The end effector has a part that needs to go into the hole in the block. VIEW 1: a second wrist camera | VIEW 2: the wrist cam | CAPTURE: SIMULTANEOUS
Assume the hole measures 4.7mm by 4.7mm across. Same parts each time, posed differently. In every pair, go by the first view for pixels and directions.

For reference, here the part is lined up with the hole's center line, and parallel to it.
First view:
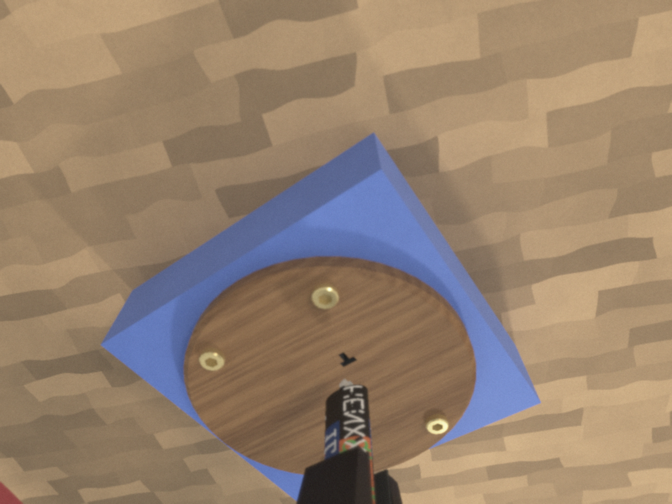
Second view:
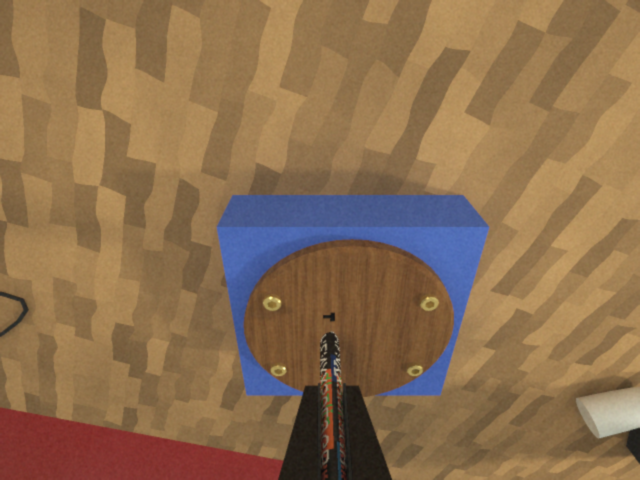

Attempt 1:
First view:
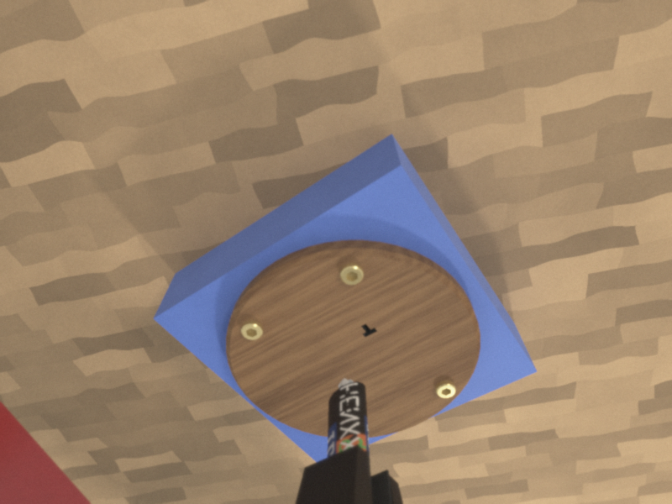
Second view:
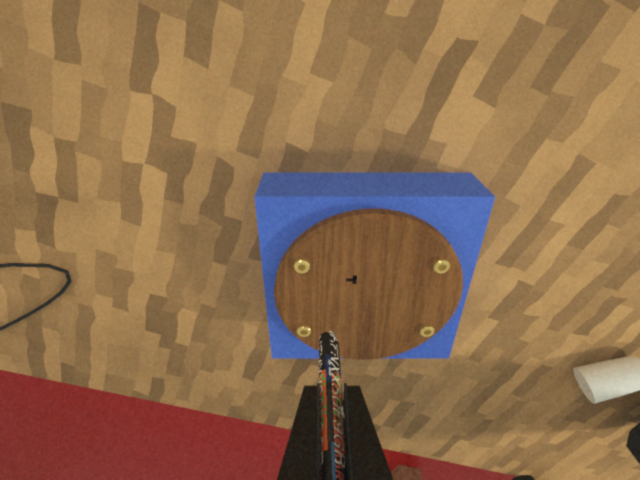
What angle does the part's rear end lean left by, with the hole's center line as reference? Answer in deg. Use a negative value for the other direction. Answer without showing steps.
0

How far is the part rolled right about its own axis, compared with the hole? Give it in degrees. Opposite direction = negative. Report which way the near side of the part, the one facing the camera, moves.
-15

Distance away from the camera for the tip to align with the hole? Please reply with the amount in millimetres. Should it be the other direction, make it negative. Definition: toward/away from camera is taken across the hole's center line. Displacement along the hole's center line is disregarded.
8.1
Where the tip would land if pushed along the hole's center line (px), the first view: [344, 310]
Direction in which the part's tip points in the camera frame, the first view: [0.01, -0.54, 0.84]
